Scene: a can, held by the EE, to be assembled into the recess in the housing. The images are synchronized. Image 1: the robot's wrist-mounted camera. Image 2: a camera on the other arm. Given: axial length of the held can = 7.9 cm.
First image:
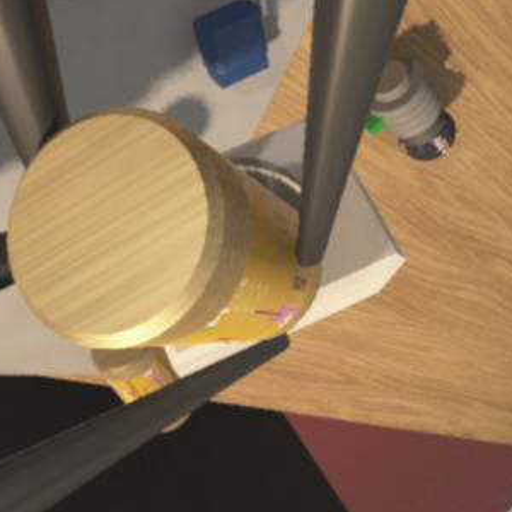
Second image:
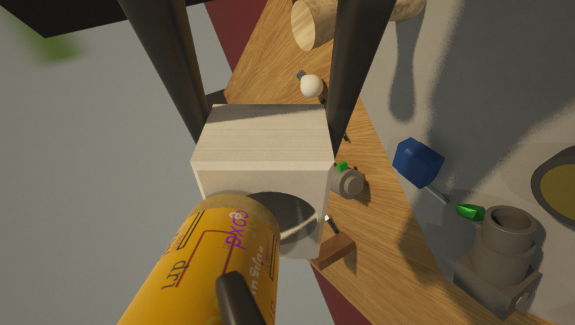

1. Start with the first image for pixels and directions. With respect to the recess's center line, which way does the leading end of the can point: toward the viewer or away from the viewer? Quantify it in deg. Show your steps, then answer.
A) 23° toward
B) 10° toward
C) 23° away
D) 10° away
Leading end at (252, 267)
50 mm back along its center line: (178, 245)
If it were straight, that would be at (257, 200)
The difference has a component of 42.6 px toward the viewer
At about 4.77 px/mm, that's 42.6 / 4.77 = 8.9 mm
Its tail end leans asin(8.9 / 50) = 10° that way, so its leading end points away from the viewer
Final answer: D
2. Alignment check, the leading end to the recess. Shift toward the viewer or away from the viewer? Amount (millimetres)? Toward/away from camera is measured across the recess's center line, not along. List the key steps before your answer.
The first image: leading end at (252, 267), recess at (245, 222)
The second image: leading end at (234, 232), recess at (271, 221)
Let g be the gap along the axis, d the offset away from the first image's camera, and s the offset to the right in the first image
s ≈ 2.6 mm
In the first image it looks -12.0 mm out along the axis: 0.33 g + 0.94 d - 0.02 s = -12.0
In the second image it looks 4.9 mm out along the axis: 0.83 g + 0.22 d + 0.51 s = 4.9
Solving: g = 8.5 mm, d = -15.7 mm
Final answer: Away, 15.7 mm
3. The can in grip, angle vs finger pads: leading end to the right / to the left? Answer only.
Right
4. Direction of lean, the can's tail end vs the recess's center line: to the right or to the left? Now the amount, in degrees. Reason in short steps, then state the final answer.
Leading end at (252, 267)
50 mm back along its center line: (178, 245)
If it were straight, that would be at (257, 200)
The difference has a component of 76.7 px to the left
At about 5.04 px/mm, that's 76.7 / 5.04 = 15.2 mm
Its tail end leans asin(15.2 / 50) = 18° that way, so its leading end points to the right
Final answer: Left, 18°
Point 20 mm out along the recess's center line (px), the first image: (245, 197)
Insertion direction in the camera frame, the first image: [0.01, 0.34, 0.94]
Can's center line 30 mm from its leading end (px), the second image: (214, 293)
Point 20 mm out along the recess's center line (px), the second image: (269, 264)
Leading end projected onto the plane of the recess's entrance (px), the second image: (237, 215)
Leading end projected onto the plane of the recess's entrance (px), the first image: (251, 275)
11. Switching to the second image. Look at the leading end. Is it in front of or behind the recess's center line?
In front
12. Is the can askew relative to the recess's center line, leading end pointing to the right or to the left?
Right
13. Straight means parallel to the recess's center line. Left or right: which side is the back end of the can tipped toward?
Left
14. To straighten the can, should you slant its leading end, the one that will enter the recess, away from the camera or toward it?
toward
